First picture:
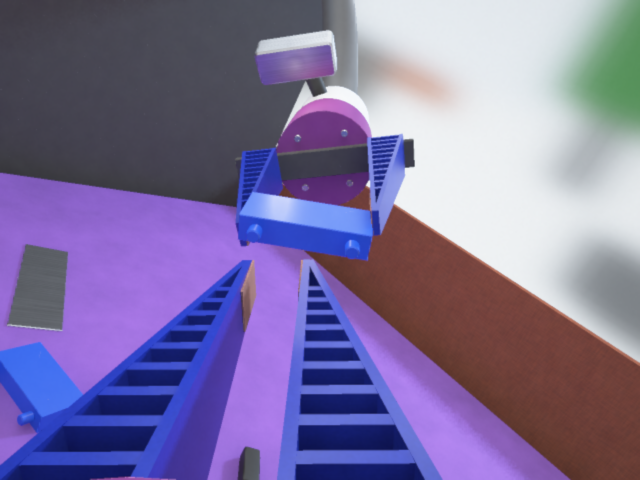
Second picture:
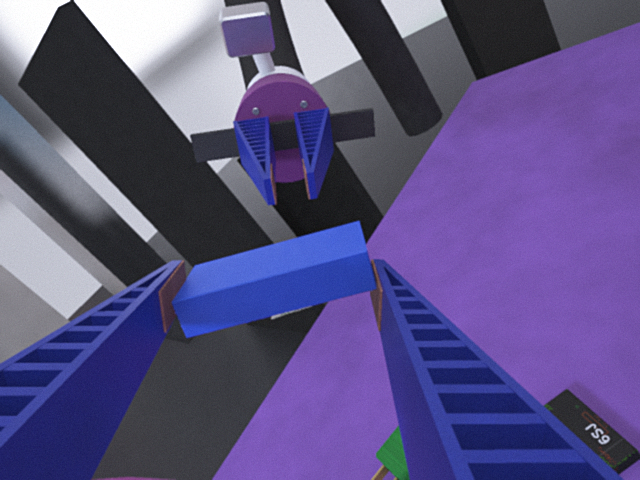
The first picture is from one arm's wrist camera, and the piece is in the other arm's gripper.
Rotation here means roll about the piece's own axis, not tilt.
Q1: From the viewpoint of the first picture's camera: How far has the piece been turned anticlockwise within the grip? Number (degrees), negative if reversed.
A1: -16
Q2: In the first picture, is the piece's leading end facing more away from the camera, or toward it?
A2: Toward
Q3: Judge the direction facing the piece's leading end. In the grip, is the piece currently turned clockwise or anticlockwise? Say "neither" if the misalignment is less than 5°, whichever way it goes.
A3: Clockwise
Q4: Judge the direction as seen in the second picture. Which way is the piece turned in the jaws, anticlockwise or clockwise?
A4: Anticlockwise
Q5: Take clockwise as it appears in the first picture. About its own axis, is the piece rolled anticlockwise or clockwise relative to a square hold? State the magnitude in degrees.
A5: 16° clockwise
